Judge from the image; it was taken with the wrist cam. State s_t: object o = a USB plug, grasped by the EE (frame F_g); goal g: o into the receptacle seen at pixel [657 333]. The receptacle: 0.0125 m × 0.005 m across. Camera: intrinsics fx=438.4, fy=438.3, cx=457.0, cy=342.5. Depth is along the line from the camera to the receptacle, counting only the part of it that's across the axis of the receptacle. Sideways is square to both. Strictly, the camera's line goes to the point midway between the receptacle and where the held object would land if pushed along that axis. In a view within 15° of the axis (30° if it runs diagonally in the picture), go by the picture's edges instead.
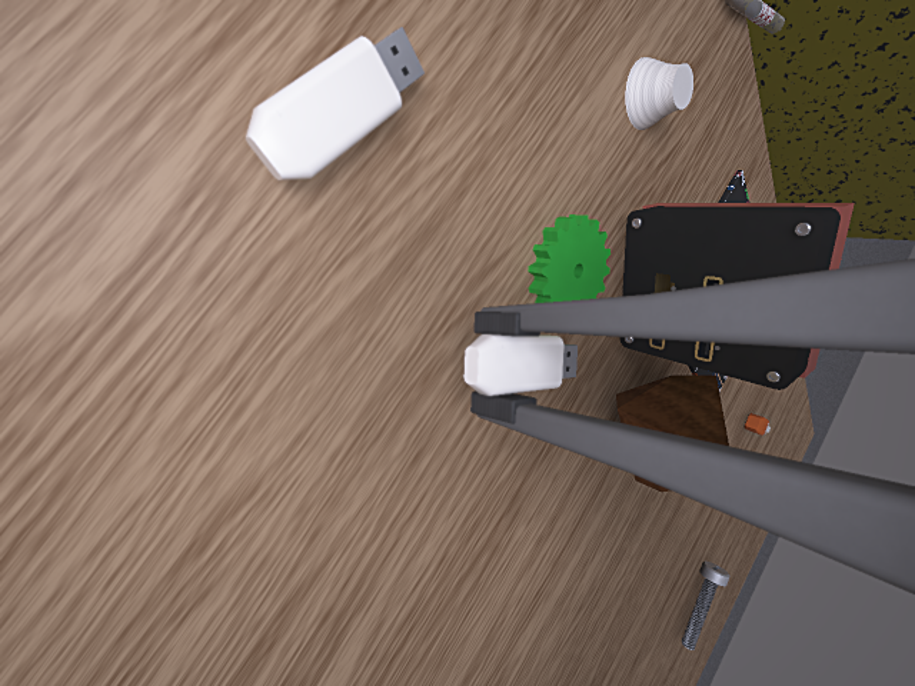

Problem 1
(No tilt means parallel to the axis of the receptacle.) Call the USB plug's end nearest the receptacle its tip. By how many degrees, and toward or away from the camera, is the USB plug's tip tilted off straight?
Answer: 12 degrees, away from the camera.
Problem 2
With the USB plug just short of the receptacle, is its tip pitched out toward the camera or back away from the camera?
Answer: Back away from the camera
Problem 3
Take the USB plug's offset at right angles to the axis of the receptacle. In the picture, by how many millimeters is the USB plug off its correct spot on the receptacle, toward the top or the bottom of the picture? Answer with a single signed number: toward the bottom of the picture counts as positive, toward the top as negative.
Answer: -5 mm
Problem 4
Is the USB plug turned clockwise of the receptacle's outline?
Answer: No.
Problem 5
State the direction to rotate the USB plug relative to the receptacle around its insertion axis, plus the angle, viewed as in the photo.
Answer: clockwise, 10°
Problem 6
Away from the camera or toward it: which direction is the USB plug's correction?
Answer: Away from the camera.
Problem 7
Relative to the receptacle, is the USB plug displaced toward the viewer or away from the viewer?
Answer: Toward the viewer
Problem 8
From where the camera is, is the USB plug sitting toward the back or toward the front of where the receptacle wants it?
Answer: front
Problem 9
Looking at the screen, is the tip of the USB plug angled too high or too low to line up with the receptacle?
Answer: Too low
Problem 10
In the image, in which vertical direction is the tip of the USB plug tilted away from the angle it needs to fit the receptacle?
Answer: Down
